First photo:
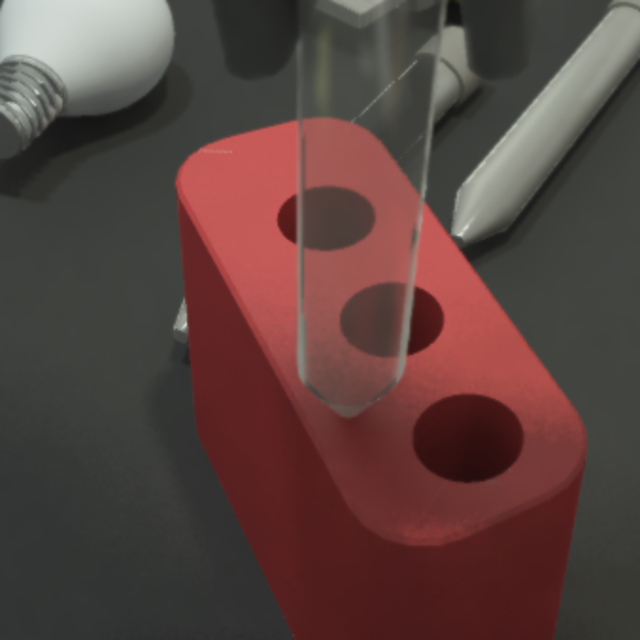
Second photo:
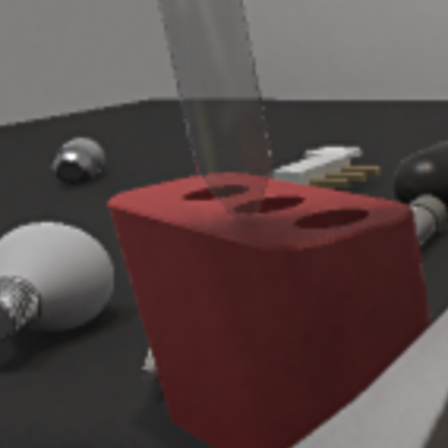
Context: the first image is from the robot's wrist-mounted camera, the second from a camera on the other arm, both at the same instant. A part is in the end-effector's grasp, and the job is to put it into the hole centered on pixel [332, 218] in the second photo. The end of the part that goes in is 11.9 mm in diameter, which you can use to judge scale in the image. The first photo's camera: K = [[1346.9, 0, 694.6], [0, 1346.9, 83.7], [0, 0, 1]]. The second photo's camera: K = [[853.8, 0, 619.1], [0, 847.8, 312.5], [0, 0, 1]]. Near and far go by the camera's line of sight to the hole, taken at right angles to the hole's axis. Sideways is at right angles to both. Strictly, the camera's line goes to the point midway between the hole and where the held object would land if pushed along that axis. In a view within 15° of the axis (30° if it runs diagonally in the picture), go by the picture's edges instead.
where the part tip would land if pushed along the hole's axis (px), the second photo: (247, 225)
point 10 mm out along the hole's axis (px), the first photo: (474, 379)
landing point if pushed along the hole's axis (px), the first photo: (349, 408)
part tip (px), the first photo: (349, 406)
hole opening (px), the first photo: (468, 436)
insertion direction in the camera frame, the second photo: [0.06, 0.92, 0.38]

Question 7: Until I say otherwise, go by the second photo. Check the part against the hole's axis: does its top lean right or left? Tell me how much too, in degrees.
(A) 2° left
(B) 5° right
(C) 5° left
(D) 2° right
D

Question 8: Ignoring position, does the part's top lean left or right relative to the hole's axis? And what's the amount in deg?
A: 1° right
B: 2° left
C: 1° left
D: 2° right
D

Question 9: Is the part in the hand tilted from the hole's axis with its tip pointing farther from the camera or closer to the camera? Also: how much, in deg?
10° farther

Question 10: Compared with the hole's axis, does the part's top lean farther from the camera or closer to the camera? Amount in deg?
10° closer
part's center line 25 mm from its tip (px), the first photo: (356, 286)
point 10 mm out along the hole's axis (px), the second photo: (321, 162)
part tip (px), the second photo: (246, 223)
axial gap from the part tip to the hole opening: 0.4 mm

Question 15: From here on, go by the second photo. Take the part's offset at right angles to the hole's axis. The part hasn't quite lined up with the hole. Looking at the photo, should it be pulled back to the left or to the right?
It should be pulled back to the right.
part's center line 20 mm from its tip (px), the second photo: (224, 112)

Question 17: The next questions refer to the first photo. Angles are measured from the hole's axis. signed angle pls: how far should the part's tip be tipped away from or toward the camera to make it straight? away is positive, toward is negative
-10°

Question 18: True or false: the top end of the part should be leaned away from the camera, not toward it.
True

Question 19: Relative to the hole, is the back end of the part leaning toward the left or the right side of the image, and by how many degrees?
Toward the right side, 2 degrees

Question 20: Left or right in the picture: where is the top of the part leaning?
Right
